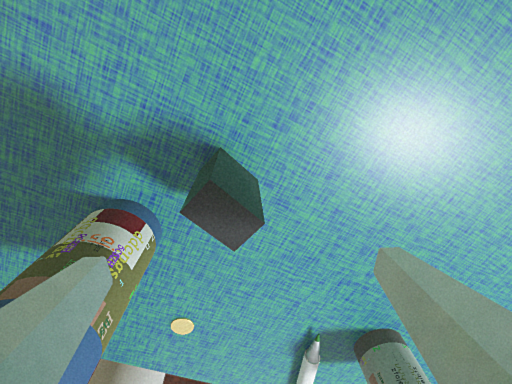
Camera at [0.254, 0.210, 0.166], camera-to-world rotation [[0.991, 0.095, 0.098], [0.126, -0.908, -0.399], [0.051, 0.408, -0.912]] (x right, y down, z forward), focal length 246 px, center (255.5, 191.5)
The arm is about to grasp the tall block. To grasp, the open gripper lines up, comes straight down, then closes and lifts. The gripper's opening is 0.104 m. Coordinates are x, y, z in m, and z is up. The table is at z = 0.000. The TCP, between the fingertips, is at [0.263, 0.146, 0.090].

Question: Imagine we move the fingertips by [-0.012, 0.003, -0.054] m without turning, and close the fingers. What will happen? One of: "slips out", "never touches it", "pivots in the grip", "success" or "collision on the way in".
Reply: success

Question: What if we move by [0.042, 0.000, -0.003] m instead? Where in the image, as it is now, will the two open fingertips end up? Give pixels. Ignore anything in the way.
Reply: [220, 270] and [464, 261]

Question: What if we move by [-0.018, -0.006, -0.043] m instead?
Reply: [115, 219] and [305, 215]

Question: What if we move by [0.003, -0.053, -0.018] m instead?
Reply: [143, 323] and [335, 314]

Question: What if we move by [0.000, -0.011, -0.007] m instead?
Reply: [120, 278] and [360, 269]

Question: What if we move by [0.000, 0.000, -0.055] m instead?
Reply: [155, 203] and [330, 199]

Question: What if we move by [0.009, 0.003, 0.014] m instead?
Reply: [115, 291] and [421, 279]
